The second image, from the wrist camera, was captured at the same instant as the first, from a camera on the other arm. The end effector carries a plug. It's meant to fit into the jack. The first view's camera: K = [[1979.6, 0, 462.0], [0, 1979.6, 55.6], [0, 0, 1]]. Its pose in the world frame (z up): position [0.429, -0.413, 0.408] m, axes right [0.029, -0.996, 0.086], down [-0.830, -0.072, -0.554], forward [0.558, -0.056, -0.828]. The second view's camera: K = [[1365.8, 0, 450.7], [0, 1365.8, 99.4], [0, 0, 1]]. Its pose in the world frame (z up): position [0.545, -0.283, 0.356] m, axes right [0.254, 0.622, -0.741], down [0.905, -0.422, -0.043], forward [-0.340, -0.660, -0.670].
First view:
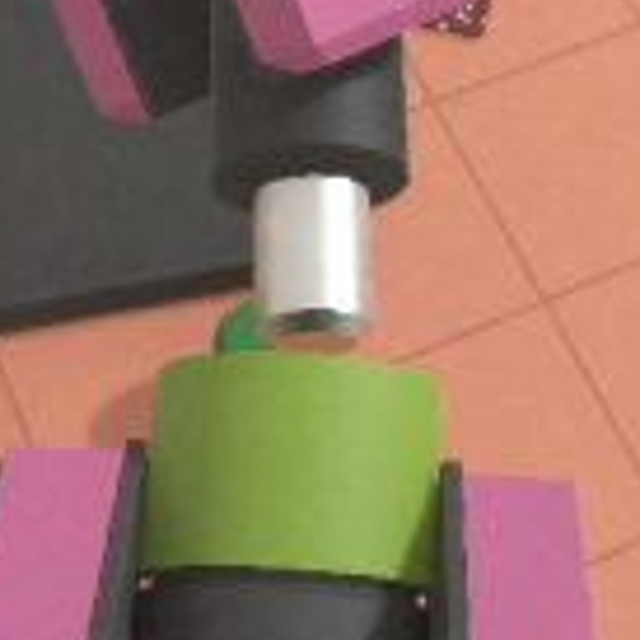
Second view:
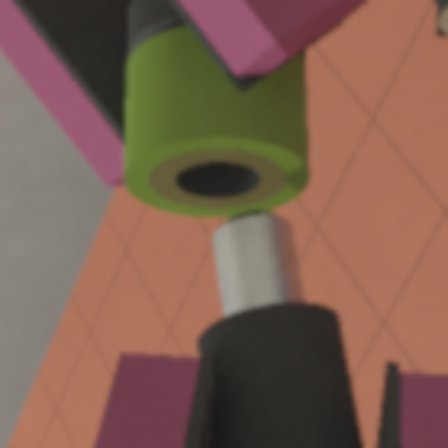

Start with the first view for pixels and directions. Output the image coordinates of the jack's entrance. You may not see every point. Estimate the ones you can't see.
(300, 383)

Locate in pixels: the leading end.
(315, 345)

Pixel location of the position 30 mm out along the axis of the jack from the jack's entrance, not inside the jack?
(328, 20)

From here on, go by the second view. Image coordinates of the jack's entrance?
(218, 180)

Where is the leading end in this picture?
(251, 223)

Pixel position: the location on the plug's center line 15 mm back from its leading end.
(270, 340)

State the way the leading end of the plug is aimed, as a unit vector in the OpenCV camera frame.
[-0.21, -0.85, 0.49]

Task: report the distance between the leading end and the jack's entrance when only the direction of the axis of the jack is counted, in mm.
4

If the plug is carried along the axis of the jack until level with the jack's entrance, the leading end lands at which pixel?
(250, 191)

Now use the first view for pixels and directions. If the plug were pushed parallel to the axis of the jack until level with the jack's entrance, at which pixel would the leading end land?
(311, 396)

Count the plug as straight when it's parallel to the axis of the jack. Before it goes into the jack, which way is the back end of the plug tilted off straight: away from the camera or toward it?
The back end is tilted 5° away from the camera.

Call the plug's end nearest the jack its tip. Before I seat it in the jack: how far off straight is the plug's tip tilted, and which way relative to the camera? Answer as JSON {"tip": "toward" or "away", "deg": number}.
{"tip": "toward", "deg": 5}

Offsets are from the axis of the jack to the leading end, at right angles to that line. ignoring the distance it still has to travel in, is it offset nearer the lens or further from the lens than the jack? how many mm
further from the lens, 5 mm

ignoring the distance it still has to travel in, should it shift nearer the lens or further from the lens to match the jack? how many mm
nearer the lens, 5 mm

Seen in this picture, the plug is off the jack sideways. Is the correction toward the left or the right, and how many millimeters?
Toward the left, 1 mm

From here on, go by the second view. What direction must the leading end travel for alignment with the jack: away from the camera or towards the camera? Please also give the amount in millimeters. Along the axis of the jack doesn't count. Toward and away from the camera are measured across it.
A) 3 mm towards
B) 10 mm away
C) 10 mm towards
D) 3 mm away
A
